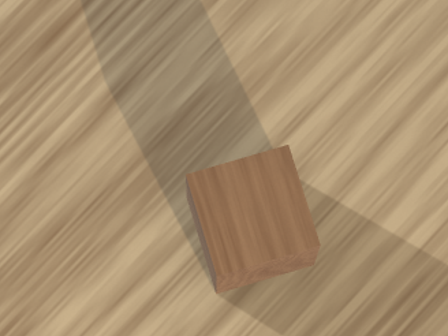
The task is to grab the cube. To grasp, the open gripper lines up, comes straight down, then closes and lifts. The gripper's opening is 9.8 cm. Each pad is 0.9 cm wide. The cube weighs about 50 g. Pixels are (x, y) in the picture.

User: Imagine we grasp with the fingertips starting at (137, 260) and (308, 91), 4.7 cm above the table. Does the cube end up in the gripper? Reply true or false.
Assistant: false
